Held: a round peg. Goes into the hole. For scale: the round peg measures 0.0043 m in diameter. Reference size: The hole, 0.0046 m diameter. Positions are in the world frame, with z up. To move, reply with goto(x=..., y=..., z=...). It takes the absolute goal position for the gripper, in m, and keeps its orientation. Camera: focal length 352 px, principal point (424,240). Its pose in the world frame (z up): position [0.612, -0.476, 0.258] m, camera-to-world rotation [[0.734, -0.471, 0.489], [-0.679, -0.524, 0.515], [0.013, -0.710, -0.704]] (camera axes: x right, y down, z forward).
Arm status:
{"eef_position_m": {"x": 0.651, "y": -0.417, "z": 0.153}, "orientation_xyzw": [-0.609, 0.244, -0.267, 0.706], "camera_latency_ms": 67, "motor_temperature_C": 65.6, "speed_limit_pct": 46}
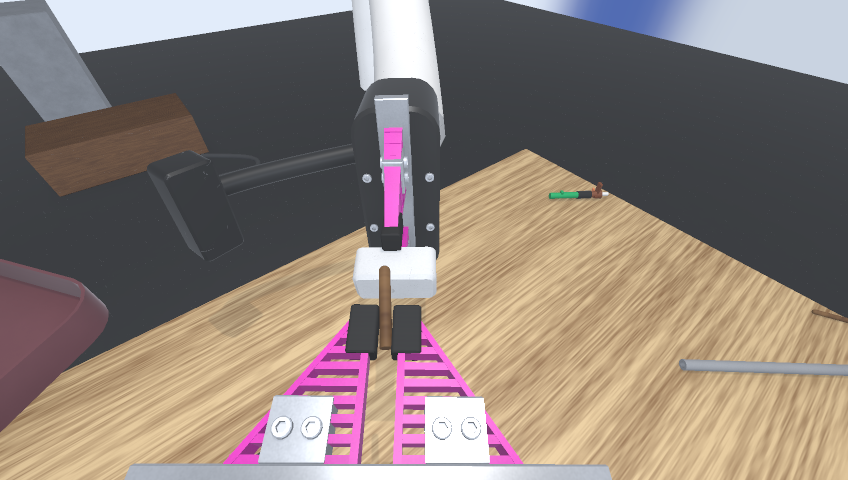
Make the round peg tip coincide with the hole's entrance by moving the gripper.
goto(x=0.656, y=-0.412, z=0.128)
